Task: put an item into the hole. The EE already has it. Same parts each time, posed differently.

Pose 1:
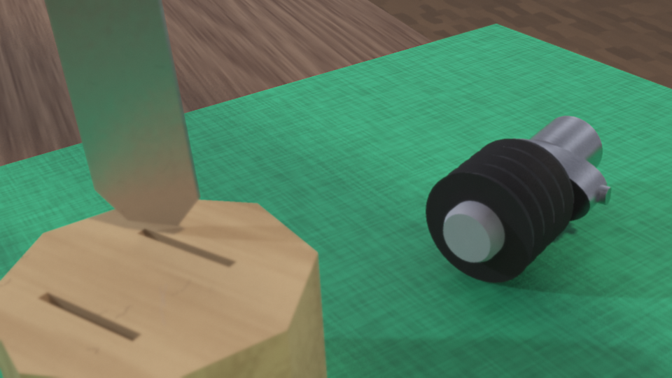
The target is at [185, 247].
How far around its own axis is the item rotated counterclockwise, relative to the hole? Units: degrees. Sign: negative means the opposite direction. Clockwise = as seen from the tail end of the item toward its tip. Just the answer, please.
16

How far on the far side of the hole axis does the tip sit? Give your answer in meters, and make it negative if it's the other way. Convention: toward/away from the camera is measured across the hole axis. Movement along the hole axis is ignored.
0.008

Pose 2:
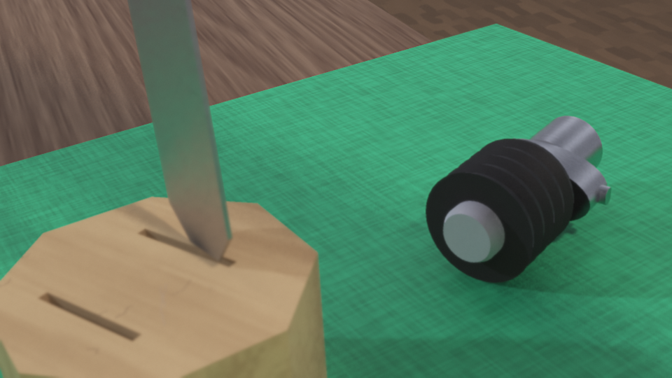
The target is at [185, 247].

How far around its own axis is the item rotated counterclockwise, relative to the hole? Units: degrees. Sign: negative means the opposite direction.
-19

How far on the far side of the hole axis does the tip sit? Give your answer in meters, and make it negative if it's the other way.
-0.005

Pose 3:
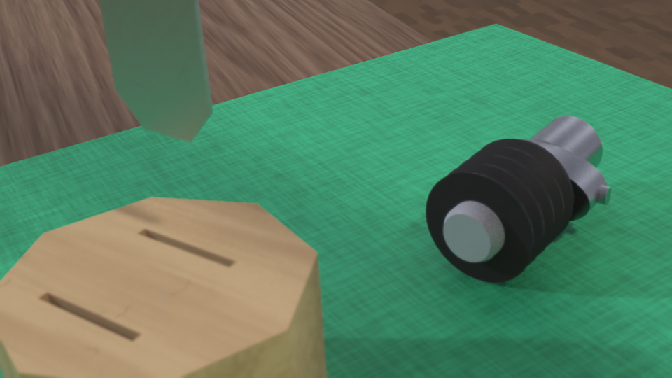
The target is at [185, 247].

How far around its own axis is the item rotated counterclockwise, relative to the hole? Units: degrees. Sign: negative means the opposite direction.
0

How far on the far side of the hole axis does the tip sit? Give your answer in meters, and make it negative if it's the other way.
0.000

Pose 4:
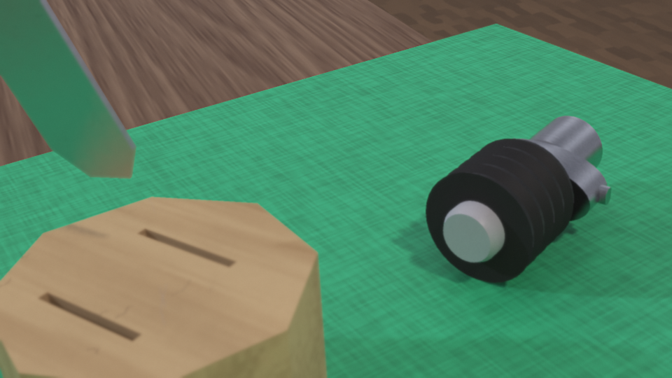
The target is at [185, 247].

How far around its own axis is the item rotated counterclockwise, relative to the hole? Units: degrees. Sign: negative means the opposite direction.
3

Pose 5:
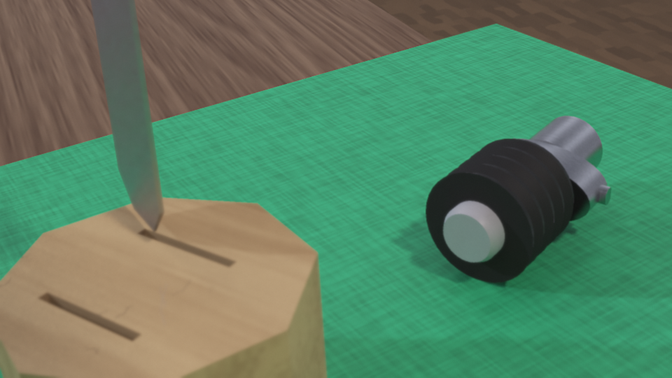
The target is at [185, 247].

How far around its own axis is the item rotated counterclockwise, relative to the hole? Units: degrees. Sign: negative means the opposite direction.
-25

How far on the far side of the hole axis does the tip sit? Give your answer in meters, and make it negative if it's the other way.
0.011

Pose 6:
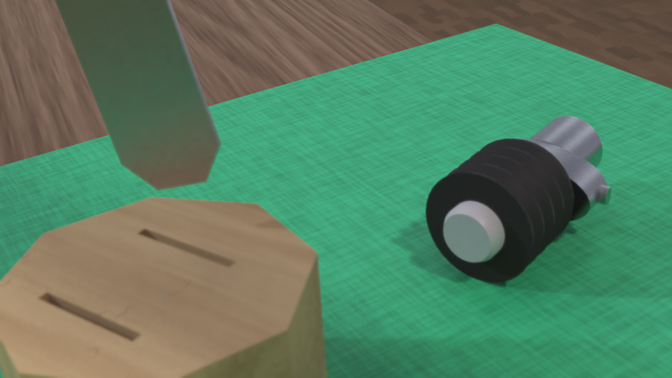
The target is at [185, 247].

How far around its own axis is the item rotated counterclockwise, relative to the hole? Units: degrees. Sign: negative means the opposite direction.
16

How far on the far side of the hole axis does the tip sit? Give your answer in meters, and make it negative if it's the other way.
0.007

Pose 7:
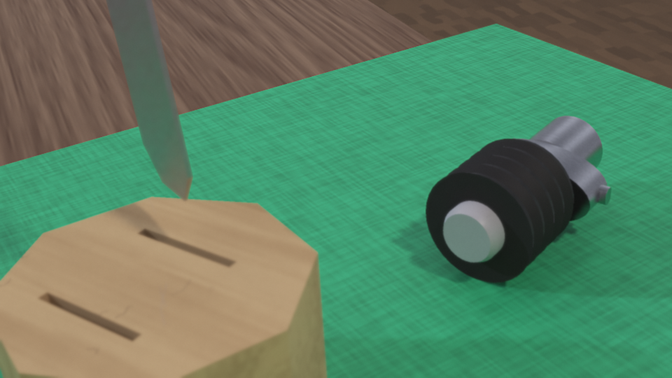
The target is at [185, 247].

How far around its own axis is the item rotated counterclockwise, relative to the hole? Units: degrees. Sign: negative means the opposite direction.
-24

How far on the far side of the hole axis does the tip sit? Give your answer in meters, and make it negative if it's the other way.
0.003

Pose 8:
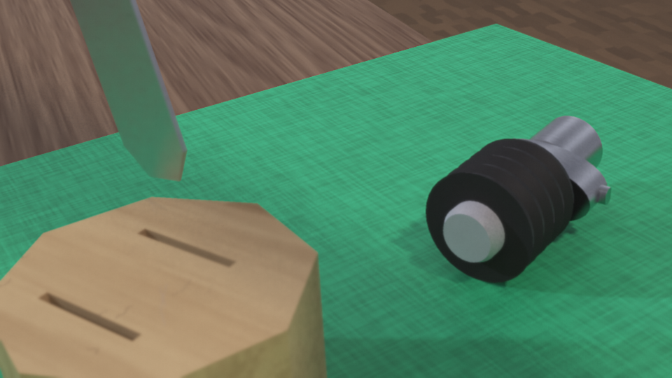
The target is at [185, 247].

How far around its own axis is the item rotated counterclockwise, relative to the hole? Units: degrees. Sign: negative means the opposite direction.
-11

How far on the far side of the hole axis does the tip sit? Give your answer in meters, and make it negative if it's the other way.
0.017
